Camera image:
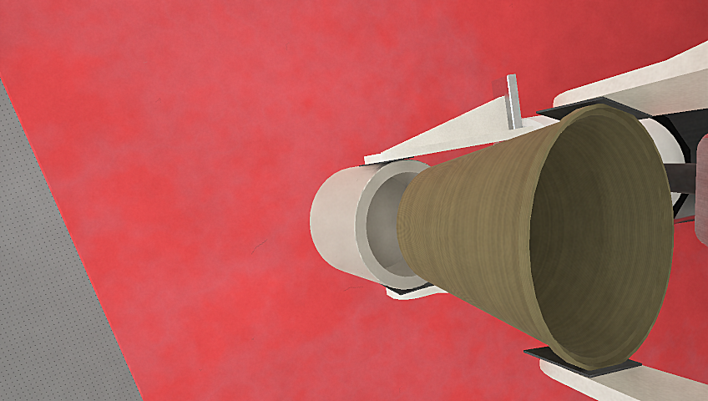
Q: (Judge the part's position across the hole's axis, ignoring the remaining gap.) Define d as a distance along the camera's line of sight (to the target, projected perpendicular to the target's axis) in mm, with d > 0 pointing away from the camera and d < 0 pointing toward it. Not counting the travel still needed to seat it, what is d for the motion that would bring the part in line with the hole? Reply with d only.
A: 5.8
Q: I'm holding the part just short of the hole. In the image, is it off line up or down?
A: up
